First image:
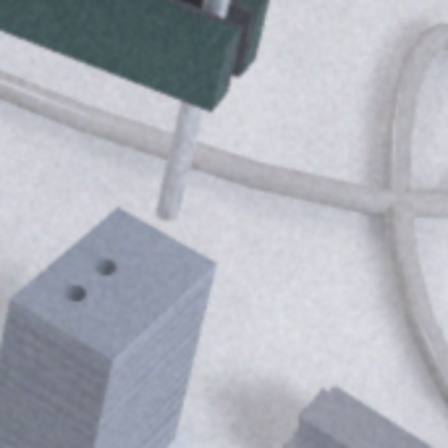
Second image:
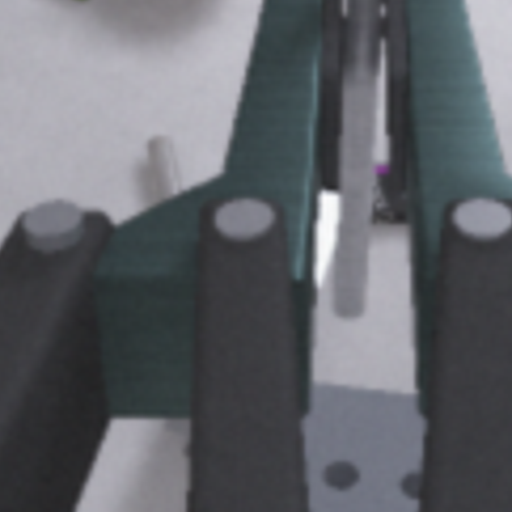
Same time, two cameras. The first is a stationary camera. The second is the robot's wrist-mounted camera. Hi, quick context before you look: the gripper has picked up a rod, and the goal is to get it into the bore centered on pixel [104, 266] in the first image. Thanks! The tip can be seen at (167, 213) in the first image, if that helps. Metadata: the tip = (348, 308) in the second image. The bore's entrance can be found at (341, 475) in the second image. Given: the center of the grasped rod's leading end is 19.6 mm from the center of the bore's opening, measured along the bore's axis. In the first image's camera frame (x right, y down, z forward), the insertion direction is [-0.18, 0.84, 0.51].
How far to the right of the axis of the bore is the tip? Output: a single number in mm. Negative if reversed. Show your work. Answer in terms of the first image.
Tip at (167, 213), bore at (104, 266)
Gap along the axis ≈ 19.6 mm
Pushed straight in, it lands at (150, 289)
Its miss has a component of 49.3 px to the right
Scale that way ≈ 5.07 px/mm
Offset = 49.3 / 5.07 = 9.7 mm
Final answer: +9.7

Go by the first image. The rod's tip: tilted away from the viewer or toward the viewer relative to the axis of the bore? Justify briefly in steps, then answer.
If it were straight, the rod would be seen about 51° from end-on
It's seen about 49° from end-on
Its rear end leans 51 - 49 = 2° toward the viewer, so its tip points away from the viewer
Final answer: away

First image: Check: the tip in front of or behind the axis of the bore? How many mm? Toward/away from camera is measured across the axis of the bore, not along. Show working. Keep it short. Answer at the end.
The first image: tip at (167, 213), bore at (104, 266)
The second image: tip at (348, 308), bore at (341, 475)
Let g be the gap along the axis, d the offset away from the first image's camera, and s the offset to the right in the first image
s ≈ 9.7 mm
In the first image it looks 12.3 mm out along the axis: 0.75 g + 0.66 d - 0.01 s = 12.3
In the second image it looks 0.6 mm across the axis (right is positive): -0.95 d - 0.3 s = 0.6
Solving: g = 19.8 mm, d = -3.7 mm
Final answer: in front, 3.7 mm
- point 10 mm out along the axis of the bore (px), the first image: (112, 228)
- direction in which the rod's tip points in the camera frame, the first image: [-0.18, 0.82, 0.54]
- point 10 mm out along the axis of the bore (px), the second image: (342, 420)
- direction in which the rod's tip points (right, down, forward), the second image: [-0.05, 0.90, 0.44]
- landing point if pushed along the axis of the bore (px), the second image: (346, 416)

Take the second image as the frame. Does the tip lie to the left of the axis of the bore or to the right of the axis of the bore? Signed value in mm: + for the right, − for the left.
+0.5
